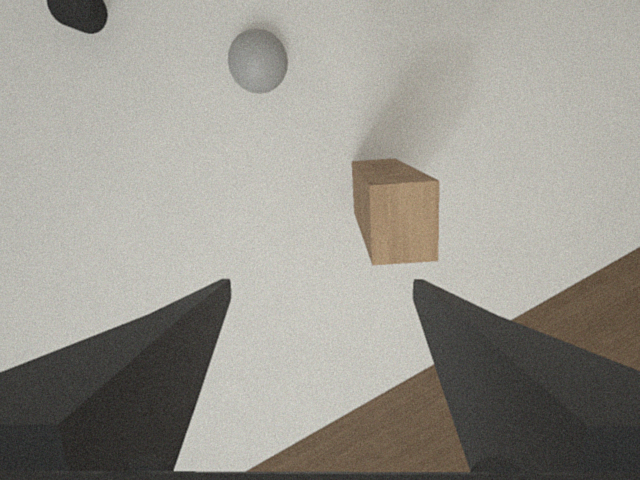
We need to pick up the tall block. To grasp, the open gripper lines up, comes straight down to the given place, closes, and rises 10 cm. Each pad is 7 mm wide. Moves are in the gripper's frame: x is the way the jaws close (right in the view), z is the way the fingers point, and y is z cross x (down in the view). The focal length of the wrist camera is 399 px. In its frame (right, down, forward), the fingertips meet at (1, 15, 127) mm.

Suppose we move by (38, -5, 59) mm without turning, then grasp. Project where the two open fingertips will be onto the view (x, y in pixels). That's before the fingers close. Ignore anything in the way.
(342, 225) and (469, 225)

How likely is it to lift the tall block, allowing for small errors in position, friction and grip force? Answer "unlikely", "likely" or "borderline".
borderline
